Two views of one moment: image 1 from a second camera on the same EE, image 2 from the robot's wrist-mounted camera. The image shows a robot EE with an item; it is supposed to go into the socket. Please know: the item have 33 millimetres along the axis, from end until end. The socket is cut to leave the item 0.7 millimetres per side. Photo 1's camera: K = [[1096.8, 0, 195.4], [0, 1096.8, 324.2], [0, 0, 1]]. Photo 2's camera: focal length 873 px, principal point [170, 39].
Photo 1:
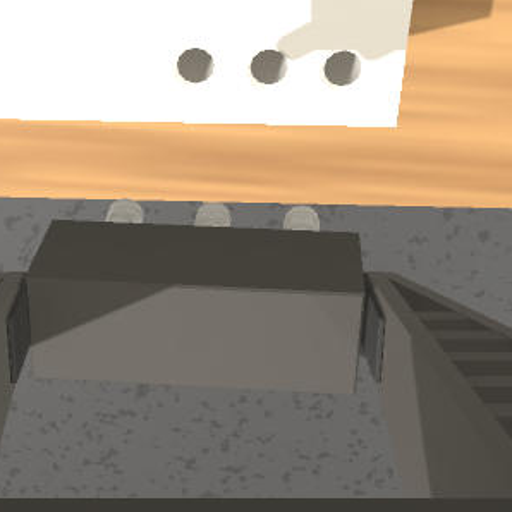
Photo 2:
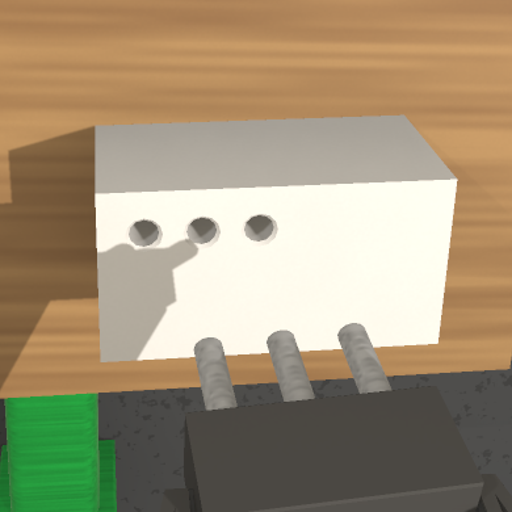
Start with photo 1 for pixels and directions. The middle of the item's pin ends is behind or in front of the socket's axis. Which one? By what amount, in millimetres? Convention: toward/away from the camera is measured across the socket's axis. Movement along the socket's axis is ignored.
Behind, 3.0 mm
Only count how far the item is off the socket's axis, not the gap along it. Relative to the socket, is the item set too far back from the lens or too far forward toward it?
Too far back from the lens, 3.0 mm.
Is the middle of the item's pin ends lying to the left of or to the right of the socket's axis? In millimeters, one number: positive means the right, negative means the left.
-8.4
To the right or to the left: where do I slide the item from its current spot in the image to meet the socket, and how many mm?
To the right, 8.4 mm
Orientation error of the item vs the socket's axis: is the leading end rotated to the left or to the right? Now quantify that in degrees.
Right, 3°
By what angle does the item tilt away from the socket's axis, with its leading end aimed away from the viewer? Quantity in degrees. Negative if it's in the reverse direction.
9
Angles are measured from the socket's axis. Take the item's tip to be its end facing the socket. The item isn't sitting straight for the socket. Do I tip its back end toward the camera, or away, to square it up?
Away
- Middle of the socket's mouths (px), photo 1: [269, 69]
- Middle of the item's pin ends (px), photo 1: [213, 217]
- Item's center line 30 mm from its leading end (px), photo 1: [194, 325]
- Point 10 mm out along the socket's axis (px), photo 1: [270, 97]
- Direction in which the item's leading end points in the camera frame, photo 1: [0.08, -0.49, 0.87]
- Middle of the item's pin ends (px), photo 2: [280, 340]
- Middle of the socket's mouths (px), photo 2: [202, 232]
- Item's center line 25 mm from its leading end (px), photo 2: [324, 479]
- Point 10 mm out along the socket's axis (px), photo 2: [207, 259]
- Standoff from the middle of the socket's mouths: 39.4 mm
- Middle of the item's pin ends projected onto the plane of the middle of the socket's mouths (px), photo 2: [242, 216]
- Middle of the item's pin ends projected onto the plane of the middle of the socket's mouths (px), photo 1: [217, 86]
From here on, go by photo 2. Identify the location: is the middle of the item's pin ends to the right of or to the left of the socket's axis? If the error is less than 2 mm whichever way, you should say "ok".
Right
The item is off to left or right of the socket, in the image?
Right
